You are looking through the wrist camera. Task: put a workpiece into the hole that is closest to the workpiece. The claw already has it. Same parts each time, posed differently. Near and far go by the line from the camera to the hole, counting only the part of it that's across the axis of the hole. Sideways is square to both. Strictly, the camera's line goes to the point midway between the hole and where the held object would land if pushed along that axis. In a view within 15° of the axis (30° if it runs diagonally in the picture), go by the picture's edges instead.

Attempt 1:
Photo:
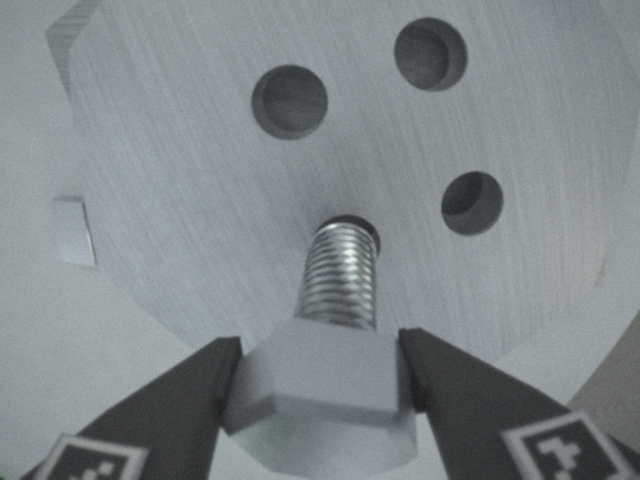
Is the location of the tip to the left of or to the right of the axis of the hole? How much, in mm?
left, 1 mm

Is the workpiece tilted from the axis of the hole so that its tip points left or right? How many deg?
right, 5°

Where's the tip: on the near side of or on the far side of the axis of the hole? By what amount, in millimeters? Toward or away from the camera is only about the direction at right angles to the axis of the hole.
near side, 2 mm

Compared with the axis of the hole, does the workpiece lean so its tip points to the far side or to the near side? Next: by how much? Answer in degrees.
near side, 8°

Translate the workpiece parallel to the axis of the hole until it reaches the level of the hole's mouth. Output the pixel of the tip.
(342, 240)

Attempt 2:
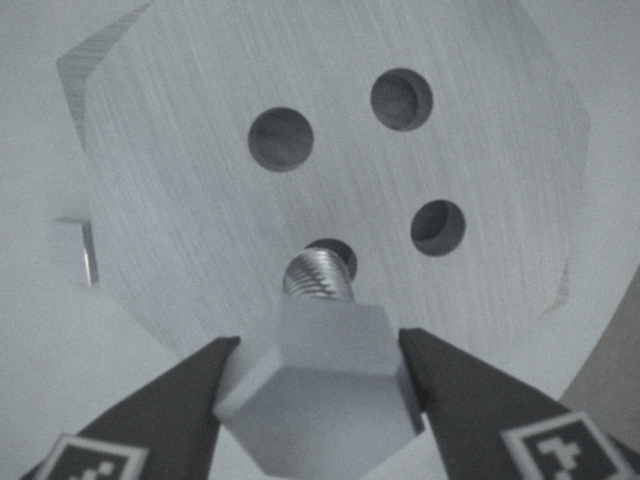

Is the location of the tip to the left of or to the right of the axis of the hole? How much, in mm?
left, 4 mm

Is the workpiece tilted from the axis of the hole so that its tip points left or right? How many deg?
0°

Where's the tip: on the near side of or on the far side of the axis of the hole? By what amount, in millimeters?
near side, 4 mm

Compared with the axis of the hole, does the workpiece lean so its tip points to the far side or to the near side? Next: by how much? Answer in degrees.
0°

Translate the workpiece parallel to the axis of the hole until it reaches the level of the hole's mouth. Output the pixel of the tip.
(315, 256)

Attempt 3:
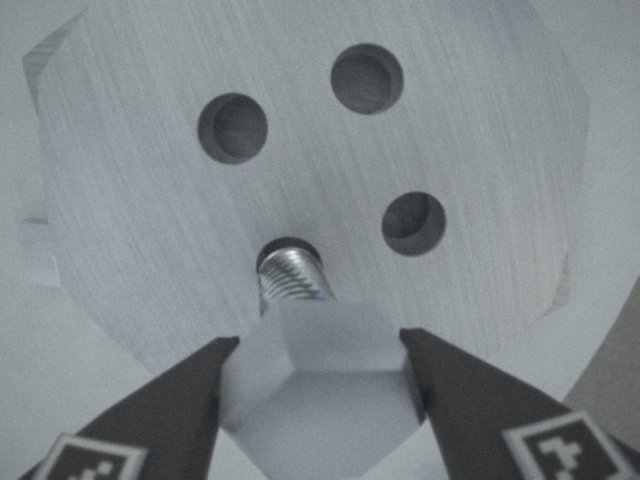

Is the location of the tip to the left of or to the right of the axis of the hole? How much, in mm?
right, 1 mm

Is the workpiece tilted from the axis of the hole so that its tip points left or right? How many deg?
left, 9°

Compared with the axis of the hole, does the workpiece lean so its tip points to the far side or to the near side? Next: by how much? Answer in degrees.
far side, 2°

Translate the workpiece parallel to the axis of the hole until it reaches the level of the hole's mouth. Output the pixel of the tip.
(291, 269)

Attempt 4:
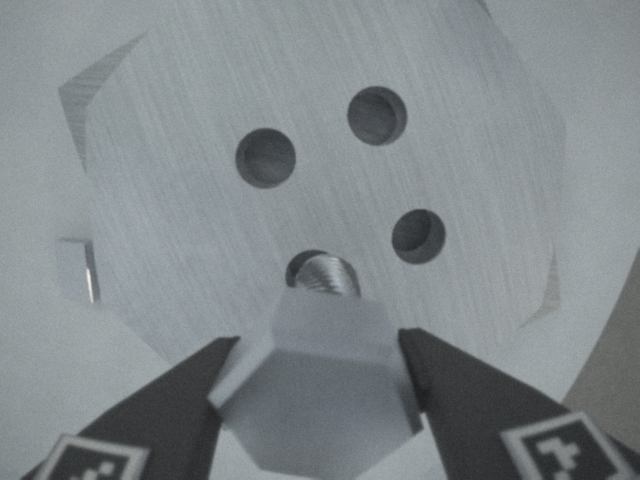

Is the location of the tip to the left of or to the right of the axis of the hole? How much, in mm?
right, 4 mm

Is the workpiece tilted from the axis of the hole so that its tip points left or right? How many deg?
right, 4°

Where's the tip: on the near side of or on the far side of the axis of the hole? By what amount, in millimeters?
near side, 6 mm

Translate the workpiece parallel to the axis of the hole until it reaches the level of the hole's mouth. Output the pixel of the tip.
(324, 261)

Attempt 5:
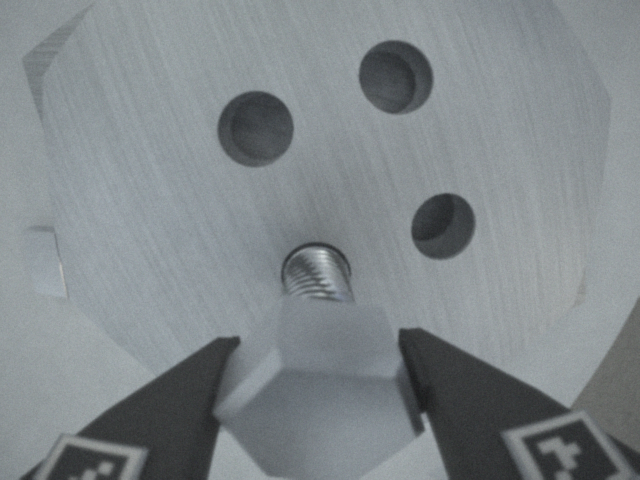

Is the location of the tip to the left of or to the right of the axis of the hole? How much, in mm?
0 mm

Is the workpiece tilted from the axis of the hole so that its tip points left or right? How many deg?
0°

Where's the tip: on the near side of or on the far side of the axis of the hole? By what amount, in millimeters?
0 mm

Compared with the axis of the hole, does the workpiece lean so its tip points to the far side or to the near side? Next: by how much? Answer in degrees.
0°

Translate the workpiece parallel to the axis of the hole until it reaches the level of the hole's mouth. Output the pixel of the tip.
(316, 275)

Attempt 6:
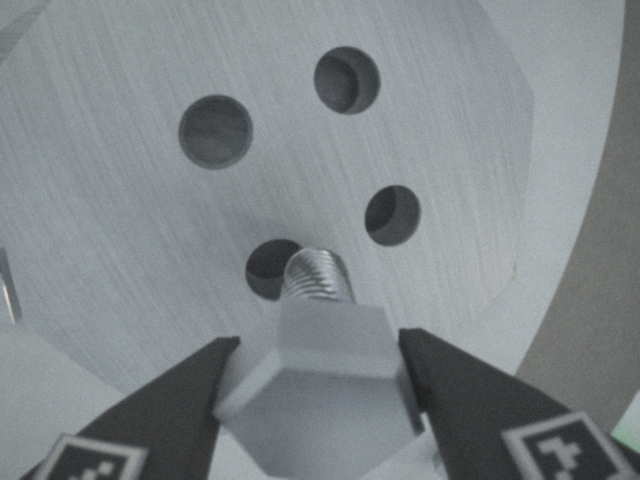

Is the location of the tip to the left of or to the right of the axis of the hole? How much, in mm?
right, 9 mm

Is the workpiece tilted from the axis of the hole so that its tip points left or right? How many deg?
right, 13°

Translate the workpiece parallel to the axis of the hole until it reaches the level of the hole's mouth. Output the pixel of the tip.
(310, 267)

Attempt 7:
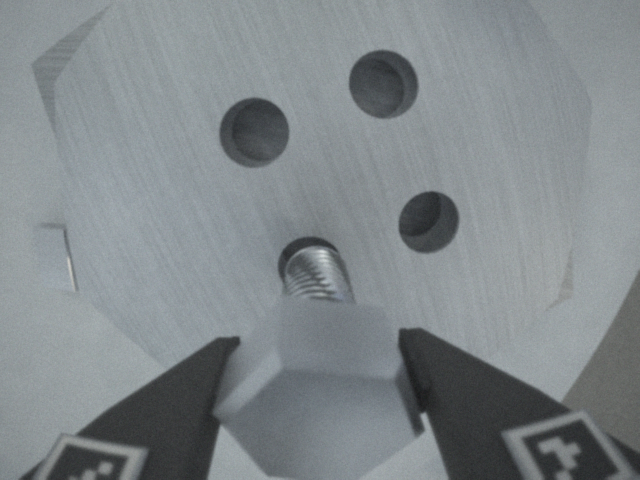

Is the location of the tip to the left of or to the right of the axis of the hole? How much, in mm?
right, 2 mm

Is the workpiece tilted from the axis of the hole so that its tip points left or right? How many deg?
0°

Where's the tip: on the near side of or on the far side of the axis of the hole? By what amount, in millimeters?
near side, 1 mm

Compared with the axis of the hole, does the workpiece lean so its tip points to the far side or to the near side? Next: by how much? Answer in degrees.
0°

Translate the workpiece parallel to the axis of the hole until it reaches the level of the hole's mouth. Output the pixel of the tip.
(316, 263)
